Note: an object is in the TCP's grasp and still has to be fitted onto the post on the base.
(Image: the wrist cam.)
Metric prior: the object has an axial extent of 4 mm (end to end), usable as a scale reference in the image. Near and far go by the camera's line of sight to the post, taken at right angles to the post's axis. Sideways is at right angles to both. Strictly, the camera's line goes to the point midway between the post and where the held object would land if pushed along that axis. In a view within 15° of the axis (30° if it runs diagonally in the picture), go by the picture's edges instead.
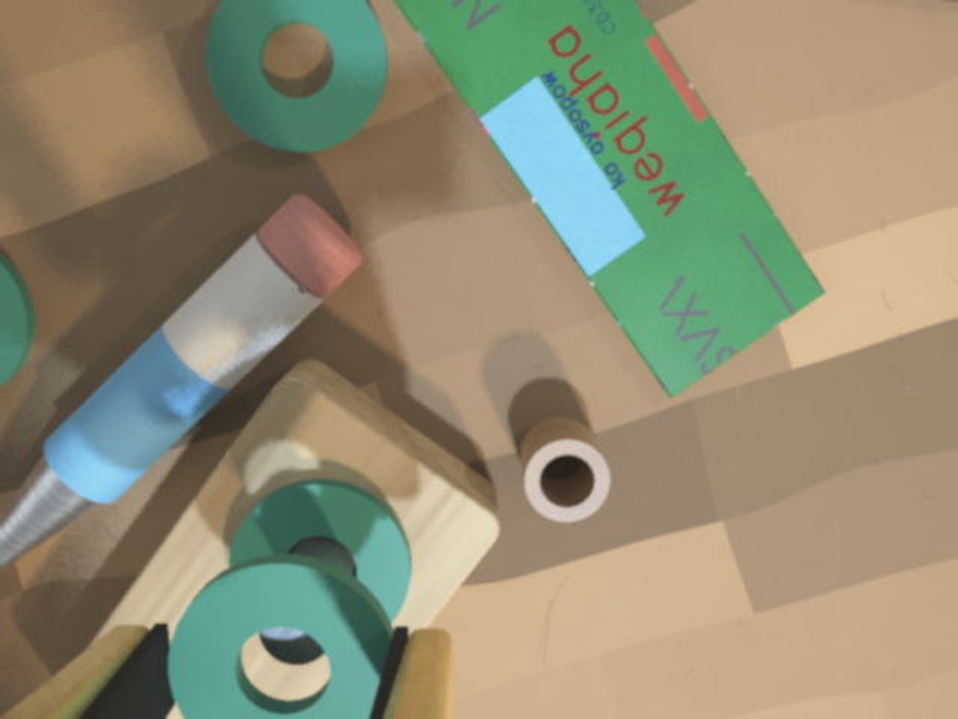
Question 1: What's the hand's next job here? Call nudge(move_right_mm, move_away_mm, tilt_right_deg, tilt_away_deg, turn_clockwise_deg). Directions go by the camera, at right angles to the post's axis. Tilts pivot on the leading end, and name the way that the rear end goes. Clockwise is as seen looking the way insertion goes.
nudge(-0.5, 0.2, 0, 0, 0)
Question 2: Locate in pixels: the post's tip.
(295, 631)
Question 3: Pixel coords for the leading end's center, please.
(288, 658)
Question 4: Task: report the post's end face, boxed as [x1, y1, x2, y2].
[258, 597, 332, 665]
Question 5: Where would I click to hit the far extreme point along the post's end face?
(282, 662)
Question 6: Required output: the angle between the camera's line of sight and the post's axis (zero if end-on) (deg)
28
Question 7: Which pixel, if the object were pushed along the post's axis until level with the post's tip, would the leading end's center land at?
(298, 631)
